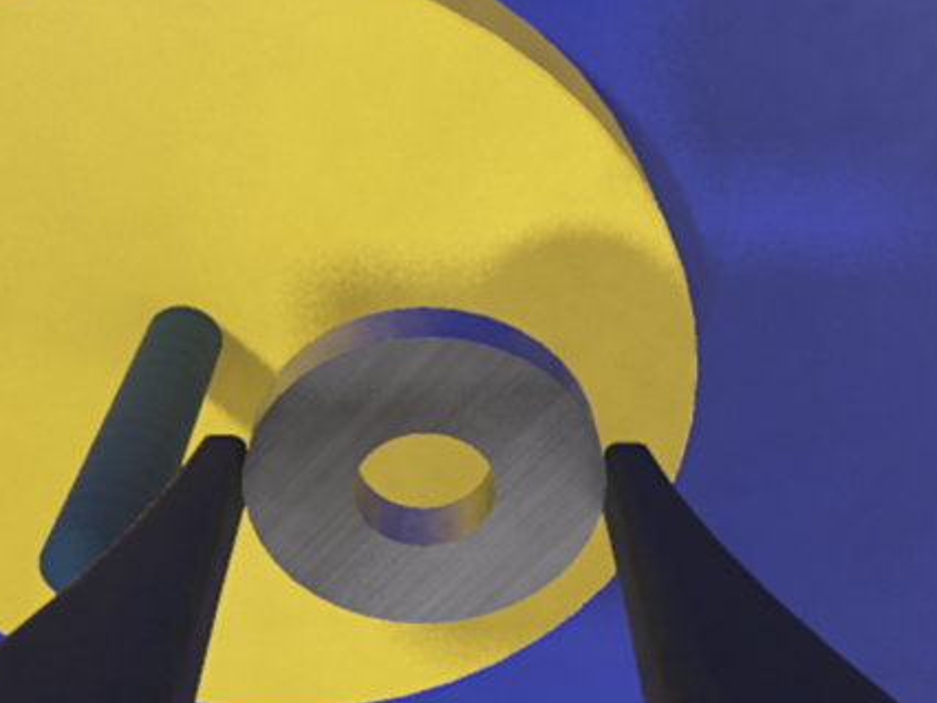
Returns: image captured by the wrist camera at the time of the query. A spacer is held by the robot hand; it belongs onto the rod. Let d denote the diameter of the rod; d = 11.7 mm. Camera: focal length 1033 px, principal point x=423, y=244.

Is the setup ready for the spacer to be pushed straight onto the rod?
Not yet. Move the spacer 30.6 mm left and 30.8 mm farther from the camera. Then guide it straight on.
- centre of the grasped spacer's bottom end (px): x=424, y=454
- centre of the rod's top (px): x=90, y=569
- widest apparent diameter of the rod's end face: 106 px
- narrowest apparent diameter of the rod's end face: 75 px
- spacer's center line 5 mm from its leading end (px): x=424, y=488
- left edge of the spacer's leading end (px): x=254, y=419
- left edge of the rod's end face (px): x=38, y=559
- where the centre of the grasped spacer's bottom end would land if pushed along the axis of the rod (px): x=425, y=412
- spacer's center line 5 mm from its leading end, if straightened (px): x=423, y=489
